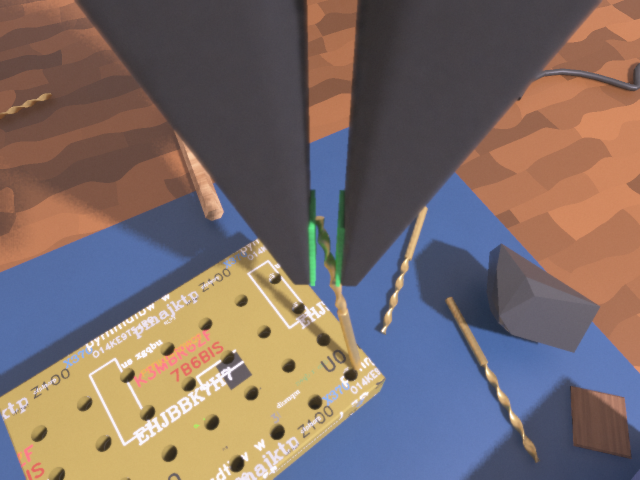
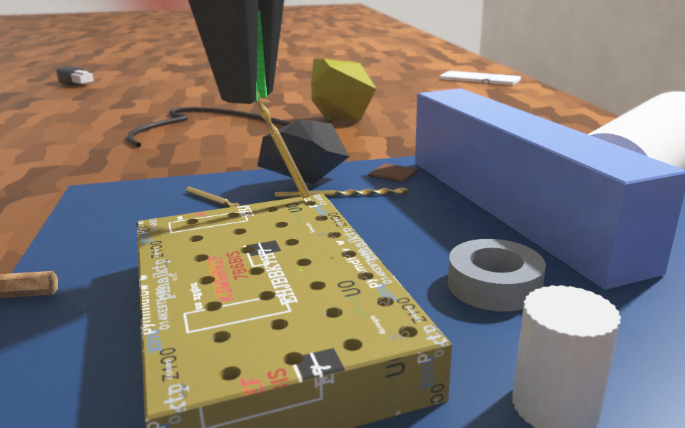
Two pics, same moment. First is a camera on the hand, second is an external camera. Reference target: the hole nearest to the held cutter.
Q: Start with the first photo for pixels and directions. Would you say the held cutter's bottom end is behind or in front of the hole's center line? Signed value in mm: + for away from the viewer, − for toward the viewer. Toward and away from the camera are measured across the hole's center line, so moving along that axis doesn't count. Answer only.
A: 2.3
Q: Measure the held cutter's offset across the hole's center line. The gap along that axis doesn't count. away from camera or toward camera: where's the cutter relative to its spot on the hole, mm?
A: away from camera, 2.3 mm
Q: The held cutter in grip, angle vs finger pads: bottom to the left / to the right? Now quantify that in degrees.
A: 12° right
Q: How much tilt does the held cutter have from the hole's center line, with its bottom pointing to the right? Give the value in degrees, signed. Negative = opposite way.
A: 16
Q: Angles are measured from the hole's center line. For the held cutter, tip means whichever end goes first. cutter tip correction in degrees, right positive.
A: -16
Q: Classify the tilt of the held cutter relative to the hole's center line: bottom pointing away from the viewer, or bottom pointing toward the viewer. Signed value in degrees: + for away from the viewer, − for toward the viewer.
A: -15
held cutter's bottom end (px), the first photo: [357, 366]
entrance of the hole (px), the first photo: [350, 374]
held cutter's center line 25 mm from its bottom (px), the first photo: [343, 314]
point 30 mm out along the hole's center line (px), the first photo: [357, 342]
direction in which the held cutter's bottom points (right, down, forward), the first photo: [0.20, 0.75, 0.63]
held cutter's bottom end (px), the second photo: [306, 196]
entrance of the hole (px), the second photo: [309, 203]
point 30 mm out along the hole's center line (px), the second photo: [305, 121]
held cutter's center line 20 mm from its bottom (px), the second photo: [282, 149]
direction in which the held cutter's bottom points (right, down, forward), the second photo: [0.38, 0.80, 0.47]
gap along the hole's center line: 1.6 mm
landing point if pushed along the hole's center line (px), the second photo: [307, 200]
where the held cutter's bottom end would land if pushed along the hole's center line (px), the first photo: [356, 367]
